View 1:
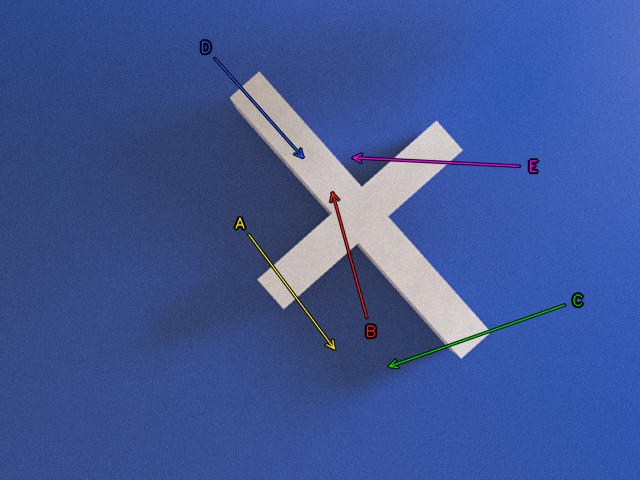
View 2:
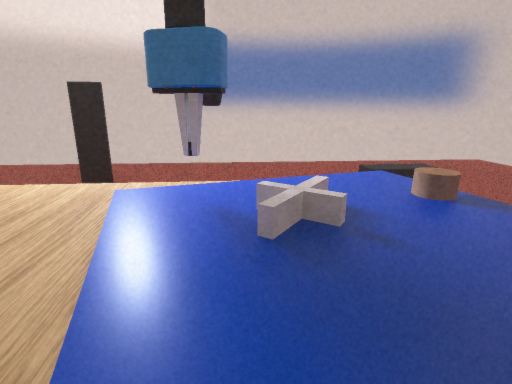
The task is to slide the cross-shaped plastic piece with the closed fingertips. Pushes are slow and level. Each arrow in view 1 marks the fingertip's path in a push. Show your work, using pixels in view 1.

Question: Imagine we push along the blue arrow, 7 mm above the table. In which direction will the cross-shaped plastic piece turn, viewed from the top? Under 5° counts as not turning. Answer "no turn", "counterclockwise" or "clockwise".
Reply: Center of mass: [358, 216]
Path: [214, 58] to [302, 157]
The line of the push goes through the center of mass.
That leaves almost no lever to turn it.
Answer: no turn
